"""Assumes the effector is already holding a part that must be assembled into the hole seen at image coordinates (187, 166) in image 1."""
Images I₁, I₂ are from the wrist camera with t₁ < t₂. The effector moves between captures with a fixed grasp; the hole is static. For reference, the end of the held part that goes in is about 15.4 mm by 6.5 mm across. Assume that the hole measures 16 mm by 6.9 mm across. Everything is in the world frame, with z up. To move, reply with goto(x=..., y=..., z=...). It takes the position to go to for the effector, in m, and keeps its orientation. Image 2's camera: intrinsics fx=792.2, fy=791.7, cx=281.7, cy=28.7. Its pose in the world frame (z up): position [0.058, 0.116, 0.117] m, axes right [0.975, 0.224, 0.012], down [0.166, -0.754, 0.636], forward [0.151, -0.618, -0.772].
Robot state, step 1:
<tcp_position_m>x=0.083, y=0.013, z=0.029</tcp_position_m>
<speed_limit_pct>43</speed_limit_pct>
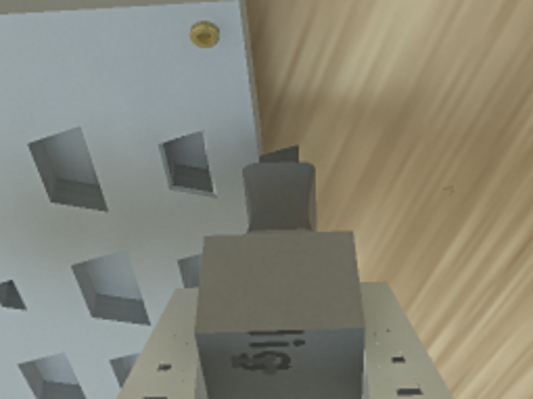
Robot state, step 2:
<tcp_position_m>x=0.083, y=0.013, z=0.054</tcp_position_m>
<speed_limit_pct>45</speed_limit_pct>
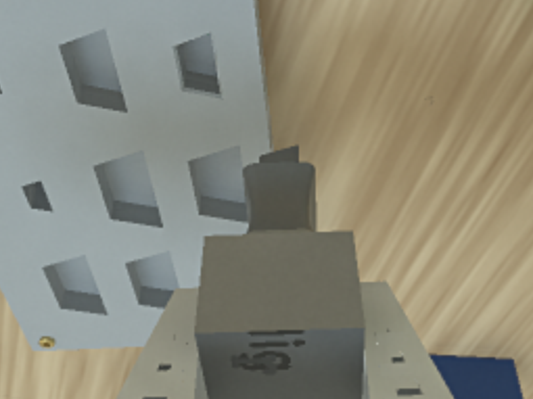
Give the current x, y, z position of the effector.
x=0.083, y=0.013, z=0.054
